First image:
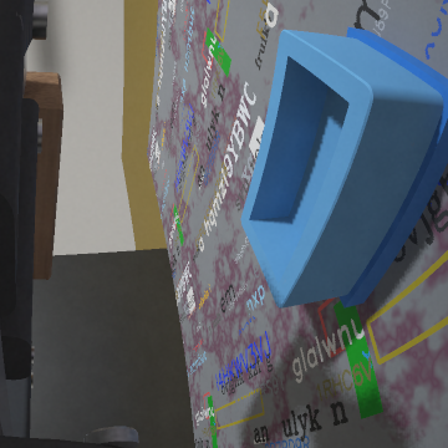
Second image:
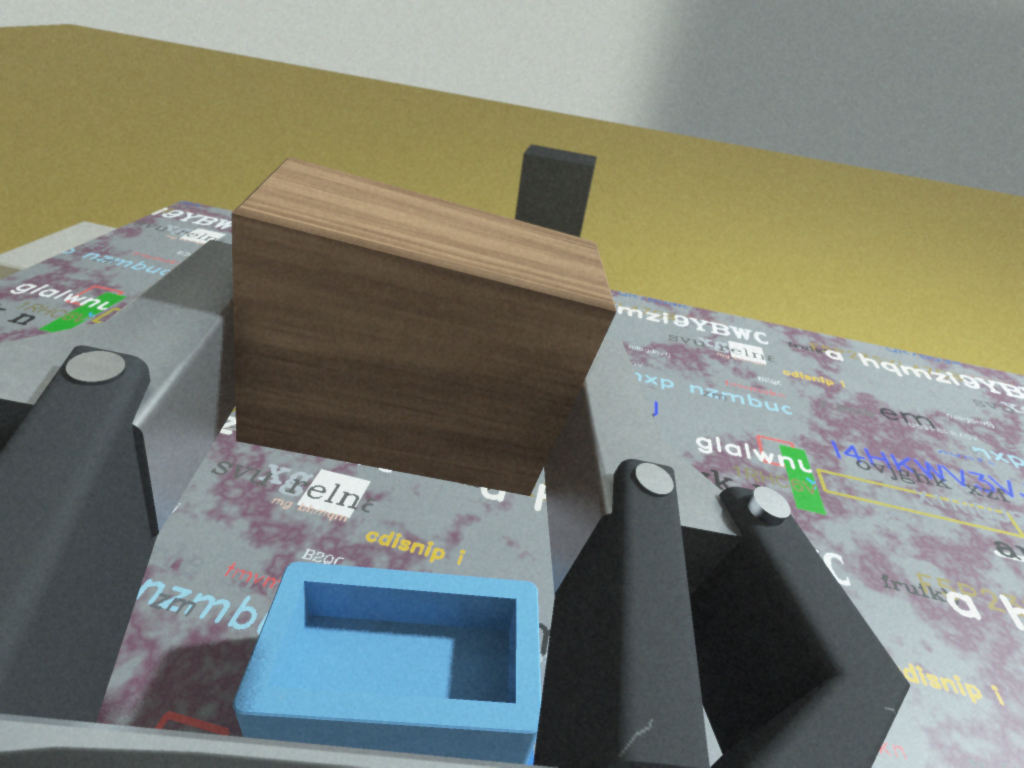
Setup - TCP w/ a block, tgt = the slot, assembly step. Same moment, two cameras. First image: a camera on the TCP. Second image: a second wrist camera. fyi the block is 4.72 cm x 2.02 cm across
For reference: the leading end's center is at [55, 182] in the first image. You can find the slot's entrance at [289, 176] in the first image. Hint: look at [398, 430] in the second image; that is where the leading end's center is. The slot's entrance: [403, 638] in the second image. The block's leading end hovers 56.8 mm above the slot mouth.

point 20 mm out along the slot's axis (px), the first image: [216, 180]
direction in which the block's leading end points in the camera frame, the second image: [-0.28, 0.75, 0.59]
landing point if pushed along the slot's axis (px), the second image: [396, 611]
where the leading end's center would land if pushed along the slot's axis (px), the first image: [276, 169]

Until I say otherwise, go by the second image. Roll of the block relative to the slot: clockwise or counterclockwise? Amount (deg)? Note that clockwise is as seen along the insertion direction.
1° counterclockwise

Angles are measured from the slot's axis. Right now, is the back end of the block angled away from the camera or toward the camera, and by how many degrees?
Toward the camera, 3 degrees

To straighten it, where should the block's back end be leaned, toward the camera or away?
It should be leaned away from the camera.

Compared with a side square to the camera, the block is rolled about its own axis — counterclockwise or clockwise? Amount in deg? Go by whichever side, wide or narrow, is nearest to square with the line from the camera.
0°

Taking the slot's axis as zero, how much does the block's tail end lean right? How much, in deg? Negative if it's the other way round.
8

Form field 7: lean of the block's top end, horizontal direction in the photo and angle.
Right, 8°

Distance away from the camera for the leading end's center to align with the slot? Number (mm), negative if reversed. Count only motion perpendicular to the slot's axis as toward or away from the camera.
-6.7

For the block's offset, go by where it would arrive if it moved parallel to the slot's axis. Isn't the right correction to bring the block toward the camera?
Yes

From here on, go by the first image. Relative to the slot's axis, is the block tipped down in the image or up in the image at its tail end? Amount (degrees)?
6° up

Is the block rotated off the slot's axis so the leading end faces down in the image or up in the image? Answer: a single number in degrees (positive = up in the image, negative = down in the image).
-6
